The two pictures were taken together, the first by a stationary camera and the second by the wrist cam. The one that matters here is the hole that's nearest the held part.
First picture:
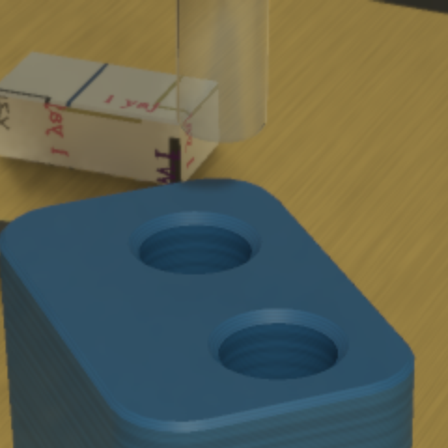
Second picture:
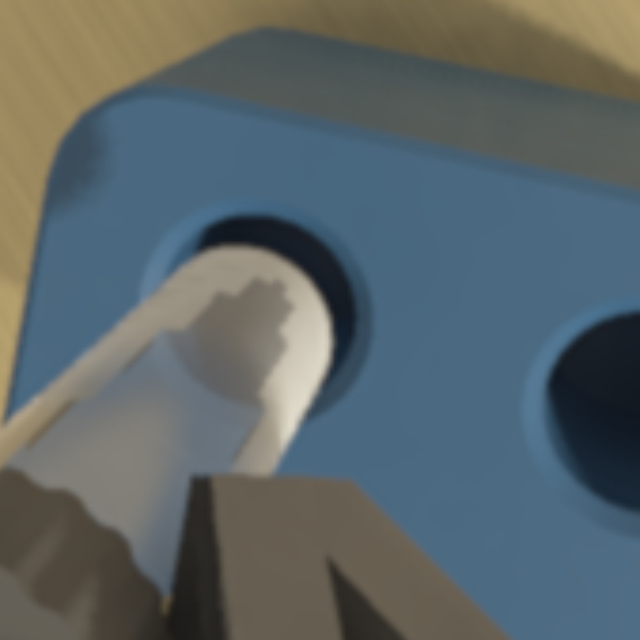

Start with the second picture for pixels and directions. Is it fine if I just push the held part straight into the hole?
No. Shift the held part 2.1 mm left and 3.2 mm down in the image. Then guide it straight in.
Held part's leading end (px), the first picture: (221, 125)
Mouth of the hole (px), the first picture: (195, 242)
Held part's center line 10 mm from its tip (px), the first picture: (222, 51)
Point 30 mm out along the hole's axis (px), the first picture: (189, 28)
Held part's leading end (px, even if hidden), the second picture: (243, 332)
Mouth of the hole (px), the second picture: (254, 314)
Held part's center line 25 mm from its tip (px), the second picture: (157, 441)
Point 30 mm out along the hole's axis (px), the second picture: (166, 439)
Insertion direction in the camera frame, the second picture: [0.31, -0.09, 0.95]
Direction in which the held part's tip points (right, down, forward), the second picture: [0.31, -0.06, 0.95]
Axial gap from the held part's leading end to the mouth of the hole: 16.8 mm
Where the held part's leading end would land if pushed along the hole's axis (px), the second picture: (282, 275)
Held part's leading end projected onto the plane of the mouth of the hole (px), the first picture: (223, 242)
